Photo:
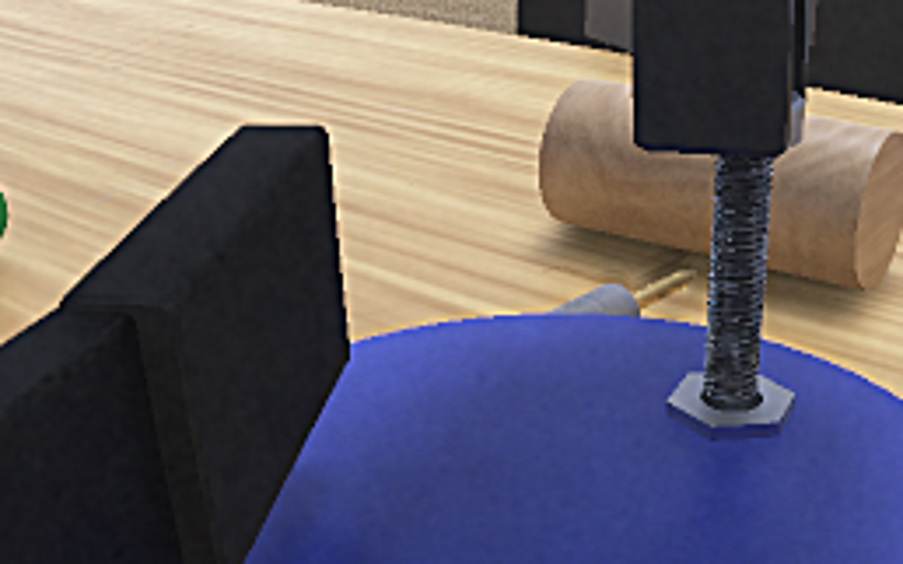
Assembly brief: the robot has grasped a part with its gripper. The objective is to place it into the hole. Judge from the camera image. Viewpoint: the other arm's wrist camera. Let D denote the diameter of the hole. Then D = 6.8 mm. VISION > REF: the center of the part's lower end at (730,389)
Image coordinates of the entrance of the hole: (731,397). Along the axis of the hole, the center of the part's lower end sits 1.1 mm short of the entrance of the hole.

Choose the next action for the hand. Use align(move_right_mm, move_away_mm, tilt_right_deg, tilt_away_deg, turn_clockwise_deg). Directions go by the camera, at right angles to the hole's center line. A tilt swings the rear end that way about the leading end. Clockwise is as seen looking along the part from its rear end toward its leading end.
align(0.2, 0.3, 0, 0, 0)
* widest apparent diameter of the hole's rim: 63 px
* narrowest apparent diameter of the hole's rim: 29 px
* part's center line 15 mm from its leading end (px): (738,259)
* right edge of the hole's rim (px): (763,399)
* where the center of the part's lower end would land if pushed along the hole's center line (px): (729,398)
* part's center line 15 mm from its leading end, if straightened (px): (738,259)
